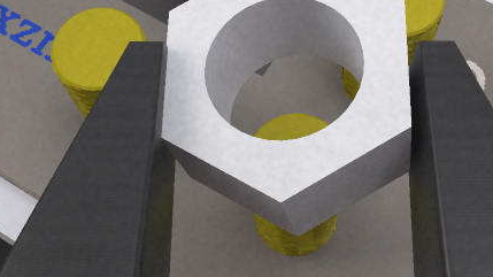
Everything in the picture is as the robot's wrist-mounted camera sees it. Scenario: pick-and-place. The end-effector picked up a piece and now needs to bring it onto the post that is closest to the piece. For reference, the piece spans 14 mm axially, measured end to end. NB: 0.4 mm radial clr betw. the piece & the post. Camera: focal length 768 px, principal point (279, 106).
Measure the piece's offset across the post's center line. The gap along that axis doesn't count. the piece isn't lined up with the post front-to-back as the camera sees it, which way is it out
forward, toward the camera
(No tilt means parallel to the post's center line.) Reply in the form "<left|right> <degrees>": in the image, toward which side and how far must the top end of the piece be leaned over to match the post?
right 7
